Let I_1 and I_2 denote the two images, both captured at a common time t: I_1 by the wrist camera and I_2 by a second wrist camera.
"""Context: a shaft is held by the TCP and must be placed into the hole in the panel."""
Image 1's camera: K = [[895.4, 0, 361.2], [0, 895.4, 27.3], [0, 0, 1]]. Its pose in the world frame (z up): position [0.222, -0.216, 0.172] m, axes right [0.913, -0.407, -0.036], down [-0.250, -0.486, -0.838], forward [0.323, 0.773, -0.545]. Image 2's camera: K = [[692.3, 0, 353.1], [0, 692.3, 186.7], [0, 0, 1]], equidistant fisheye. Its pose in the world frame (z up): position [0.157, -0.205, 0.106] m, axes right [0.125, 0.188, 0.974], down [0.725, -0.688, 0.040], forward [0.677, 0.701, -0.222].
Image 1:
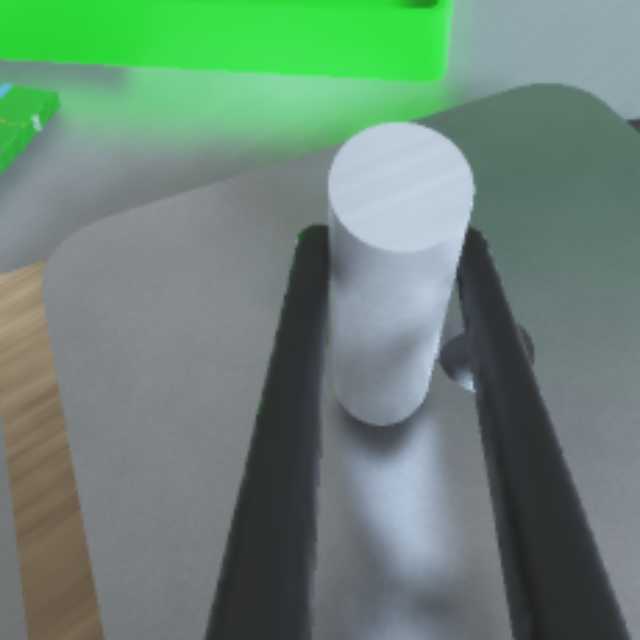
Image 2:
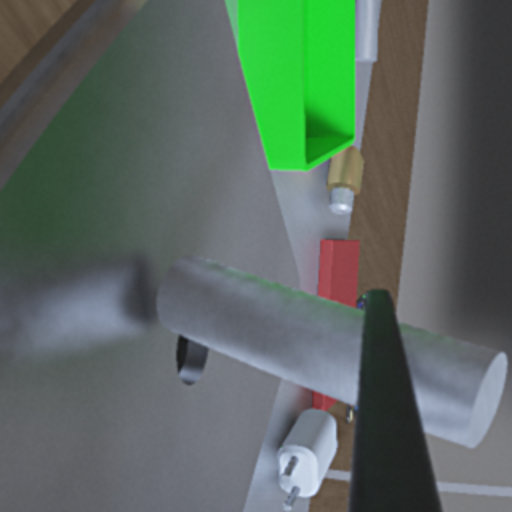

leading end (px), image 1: (380, 374)
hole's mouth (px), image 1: (485, 350)
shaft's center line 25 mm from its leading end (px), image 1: (386, 317)
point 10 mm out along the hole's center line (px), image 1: (487, 311)
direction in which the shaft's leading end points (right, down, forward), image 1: [-0.02, 0.63, 0.78]
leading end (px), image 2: (184, 293)
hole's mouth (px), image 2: (193, 347)
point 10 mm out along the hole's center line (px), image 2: (235, 353)
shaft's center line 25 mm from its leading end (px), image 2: (286, 332)
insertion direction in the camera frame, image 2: [-0.97, -0.04, 0.22]
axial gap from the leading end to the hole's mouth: 4.4 mm
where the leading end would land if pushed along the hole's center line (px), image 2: (165, 291)
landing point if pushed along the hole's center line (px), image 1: (381, 390)
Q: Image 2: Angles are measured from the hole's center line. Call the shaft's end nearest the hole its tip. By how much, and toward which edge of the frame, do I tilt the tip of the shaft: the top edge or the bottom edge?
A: 12° toward the bottom edge
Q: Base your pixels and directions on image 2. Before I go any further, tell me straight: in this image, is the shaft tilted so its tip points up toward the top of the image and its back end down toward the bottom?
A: Yes
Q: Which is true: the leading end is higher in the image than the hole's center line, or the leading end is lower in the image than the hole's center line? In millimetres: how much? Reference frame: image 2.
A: higher, 11.1 mm
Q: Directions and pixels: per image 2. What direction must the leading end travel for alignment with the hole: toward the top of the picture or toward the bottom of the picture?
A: down
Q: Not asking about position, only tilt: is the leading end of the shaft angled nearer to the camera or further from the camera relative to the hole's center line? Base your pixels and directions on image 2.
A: further
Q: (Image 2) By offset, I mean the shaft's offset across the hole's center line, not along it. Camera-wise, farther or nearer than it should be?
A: Nearer
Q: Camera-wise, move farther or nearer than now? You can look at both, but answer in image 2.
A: Farther
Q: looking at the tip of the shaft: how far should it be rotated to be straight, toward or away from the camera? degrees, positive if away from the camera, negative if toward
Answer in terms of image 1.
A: -18°
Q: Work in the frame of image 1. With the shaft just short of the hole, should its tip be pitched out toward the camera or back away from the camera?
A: Out toward the camera
